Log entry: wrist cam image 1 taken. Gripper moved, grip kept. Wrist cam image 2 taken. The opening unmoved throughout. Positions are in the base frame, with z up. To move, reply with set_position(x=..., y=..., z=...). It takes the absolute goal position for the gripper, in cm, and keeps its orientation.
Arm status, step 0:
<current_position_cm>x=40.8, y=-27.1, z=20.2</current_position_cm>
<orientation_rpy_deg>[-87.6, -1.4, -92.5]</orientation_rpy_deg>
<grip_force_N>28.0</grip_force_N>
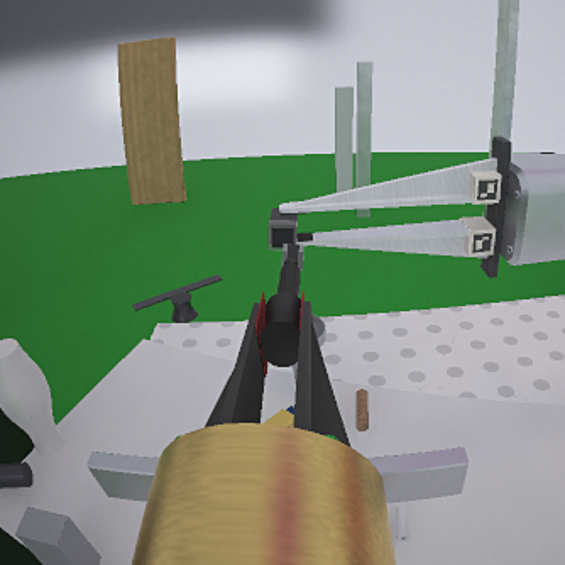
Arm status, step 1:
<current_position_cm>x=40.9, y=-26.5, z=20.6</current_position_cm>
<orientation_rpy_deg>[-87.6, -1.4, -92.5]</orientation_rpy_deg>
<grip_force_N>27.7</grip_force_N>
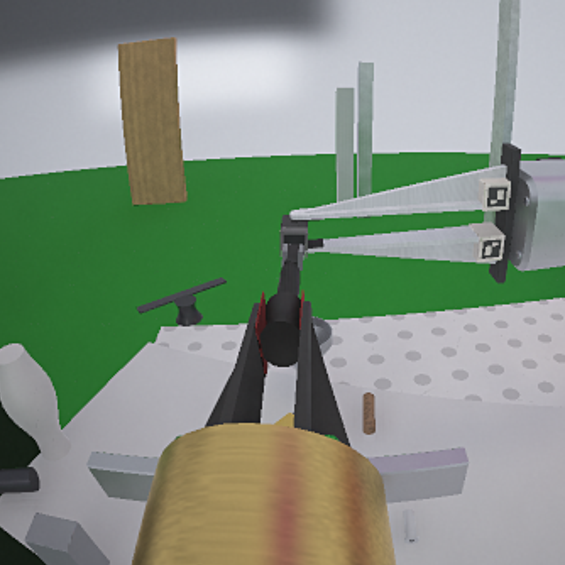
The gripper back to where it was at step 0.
set_position(x=40.8, y=-27.1, z=20.2)
